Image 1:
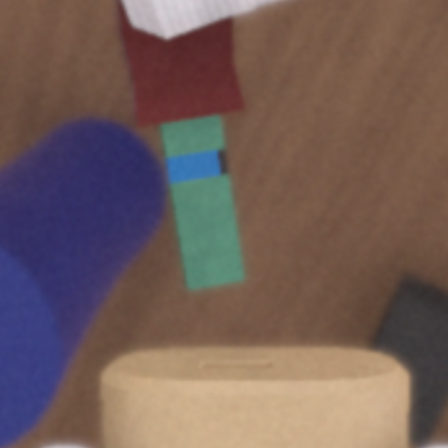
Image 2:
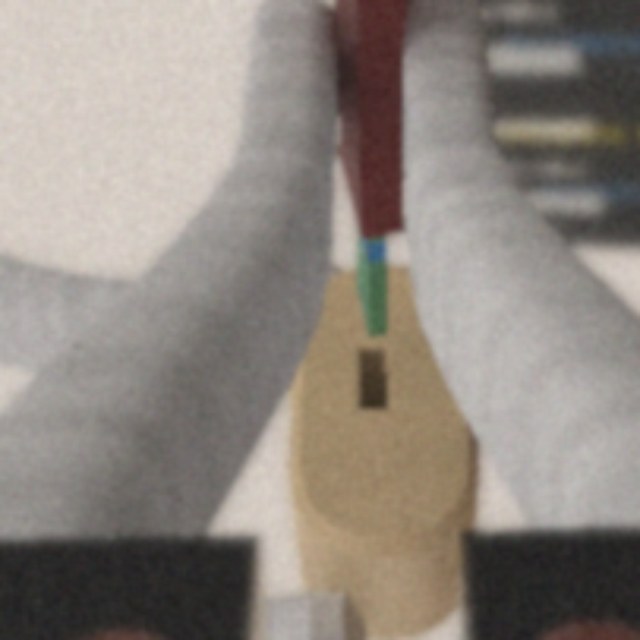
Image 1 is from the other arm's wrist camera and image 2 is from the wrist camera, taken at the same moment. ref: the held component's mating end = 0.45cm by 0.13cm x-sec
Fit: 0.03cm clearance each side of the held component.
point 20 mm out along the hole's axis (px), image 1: (233, 104)
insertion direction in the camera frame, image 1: [0.00, 0.95, 0.31]
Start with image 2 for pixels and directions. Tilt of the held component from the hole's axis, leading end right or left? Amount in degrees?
left, 1°
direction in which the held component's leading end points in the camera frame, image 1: [0.14, 0.94, 0.30]
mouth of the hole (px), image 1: (236, 364)
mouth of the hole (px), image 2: (373, 377)
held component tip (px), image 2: (372, 314)
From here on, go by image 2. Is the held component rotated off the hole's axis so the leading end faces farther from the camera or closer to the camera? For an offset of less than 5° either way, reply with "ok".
closer
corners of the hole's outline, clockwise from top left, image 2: (360, 347), (386, 347), (387, 408), (360, 408)
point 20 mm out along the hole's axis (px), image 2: (368, 225)
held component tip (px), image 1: (215, 284)
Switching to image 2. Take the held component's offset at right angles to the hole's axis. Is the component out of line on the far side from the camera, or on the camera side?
On the far side from the camera, 2 mm.
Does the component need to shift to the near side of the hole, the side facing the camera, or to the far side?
near
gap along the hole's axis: 6 mm
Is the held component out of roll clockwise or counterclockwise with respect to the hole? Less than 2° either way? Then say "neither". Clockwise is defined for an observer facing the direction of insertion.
counterclockwise
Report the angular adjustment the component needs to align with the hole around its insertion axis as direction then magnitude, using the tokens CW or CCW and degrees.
CW 11
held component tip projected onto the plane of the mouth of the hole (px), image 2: (373, 359)
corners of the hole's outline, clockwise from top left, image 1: (204, 362), (268, 362), (268, 367), (202, 367)
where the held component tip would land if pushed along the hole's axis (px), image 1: (216, 364)
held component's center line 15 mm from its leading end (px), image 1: (184, 87)
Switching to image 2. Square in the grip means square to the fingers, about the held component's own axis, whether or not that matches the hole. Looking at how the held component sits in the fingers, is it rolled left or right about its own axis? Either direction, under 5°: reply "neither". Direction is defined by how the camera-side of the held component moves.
right
